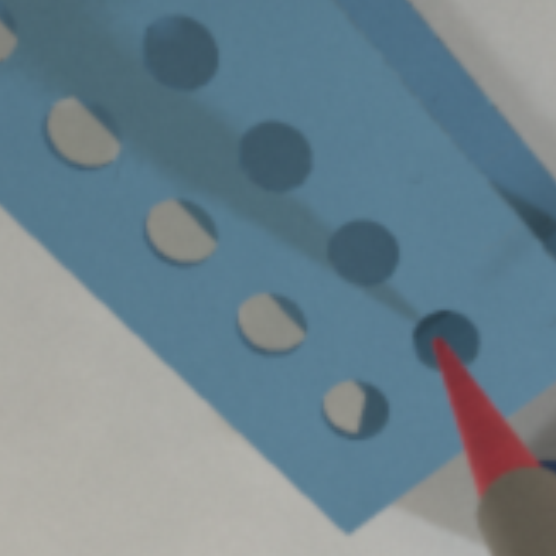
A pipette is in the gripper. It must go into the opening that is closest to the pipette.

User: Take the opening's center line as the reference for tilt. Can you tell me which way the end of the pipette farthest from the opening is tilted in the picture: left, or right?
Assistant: Right
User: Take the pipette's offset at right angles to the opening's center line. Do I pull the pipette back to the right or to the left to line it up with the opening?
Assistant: right
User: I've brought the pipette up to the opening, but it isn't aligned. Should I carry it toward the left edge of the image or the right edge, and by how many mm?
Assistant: The right edge, 1 mm
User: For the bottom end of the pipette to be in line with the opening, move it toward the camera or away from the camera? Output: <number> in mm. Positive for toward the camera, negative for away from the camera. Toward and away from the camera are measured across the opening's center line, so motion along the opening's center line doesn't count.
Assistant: -2
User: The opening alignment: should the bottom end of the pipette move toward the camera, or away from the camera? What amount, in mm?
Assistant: 2 mm away
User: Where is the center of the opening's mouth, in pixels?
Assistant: x=446, y=342
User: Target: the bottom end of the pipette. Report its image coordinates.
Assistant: x=438, y=343
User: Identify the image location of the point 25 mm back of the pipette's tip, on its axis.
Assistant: x=476, y=417
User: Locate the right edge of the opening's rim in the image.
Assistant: x=479, y=345
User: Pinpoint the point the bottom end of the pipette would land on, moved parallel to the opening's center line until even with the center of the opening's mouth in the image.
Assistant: x=439, y=330
